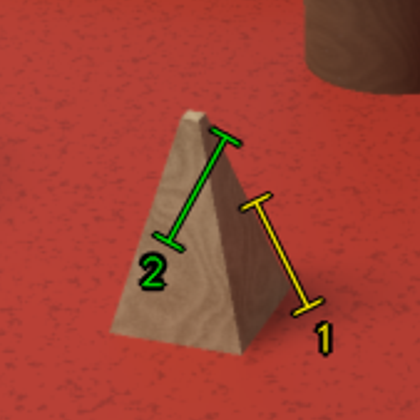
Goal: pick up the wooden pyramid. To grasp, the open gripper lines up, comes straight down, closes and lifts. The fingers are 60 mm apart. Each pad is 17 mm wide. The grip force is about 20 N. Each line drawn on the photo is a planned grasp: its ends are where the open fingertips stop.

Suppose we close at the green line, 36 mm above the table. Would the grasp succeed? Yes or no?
Yes
